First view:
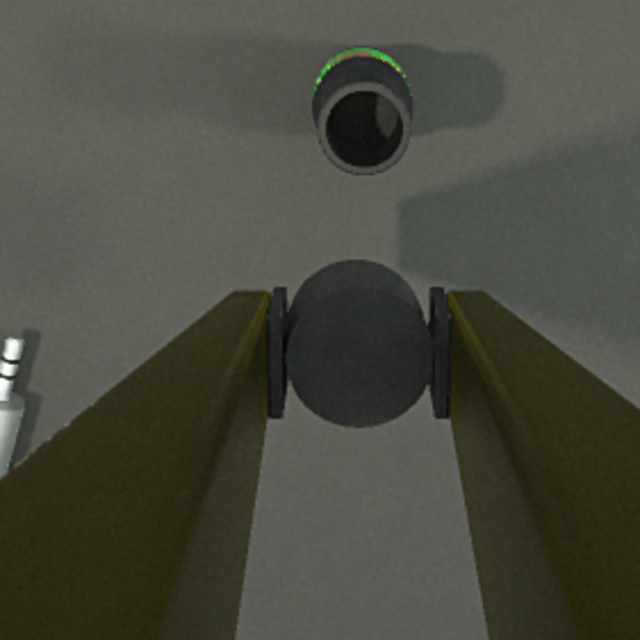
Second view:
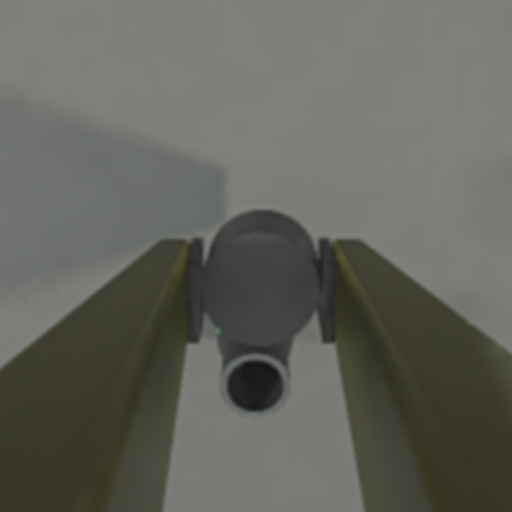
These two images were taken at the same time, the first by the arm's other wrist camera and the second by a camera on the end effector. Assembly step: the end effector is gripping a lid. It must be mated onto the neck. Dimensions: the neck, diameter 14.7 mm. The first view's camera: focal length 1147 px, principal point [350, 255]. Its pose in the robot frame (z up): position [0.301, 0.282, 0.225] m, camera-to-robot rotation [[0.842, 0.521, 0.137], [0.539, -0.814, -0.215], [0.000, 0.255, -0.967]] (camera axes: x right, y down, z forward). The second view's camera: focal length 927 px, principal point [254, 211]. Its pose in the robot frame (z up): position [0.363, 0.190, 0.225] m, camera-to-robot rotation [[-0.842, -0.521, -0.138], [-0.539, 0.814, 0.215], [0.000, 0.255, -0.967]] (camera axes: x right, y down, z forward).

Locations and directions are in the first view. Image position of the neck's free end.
[364, 129]

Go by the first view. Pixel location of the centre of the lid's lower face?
[355, 324]

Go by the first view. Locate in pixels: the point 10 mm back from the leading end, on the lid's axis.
[358, 345]

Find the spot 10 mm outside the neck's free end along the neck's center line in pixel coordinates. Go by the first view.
[365, 139]

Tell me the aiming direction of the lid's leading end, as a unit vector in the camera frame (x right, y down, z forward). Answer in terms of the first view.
[-0.04, -0.25, 0.97]

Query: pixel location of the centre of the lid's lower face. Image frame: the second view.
[262, 261]

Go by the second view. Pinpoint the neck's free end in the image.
[255, 386]

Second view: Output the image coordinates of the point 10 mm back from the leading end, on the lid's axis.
[260, 279]

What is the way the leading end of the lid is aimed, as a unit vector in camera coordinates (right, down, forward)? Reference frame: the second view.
[0.04, -0.26, 0.96]

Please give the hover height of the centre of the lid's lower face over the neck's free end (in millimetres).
7.2

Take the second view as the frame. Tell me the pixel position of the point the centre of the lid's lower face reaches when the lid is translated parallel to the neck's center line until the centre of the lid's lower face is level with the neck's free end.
[262, 250]

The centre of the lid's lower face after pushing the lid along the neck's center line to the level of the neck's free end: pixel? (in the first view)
[354, 310]

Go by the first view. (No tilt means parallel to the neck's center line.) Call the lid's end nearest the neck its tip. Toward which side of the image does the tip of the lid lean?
Left

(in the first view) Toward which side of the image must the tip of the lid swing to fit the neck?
Right

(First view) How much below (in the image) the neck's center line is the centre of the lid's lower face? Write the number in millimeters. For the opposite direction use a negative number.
29.4

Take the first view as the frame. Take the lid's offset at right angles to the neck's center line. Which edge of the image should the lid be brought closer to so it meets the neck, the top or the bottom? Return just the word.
top
